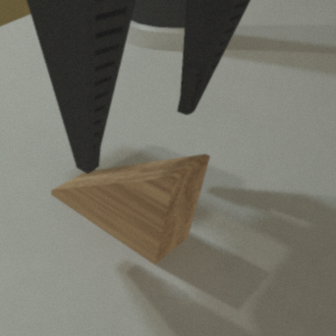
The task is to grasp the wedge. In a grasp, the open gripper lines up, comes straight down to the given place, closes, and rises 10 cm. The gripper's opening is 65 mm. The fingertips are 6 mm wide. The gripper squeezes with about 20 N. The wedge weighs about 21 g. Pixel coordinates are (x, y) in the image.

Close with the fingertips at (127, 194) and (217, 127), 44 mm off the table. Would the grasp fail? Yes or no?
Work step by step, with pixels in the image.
Way in: clear.
Between the pads: nothing. They close 2 mm short of it.
Answer: Yes
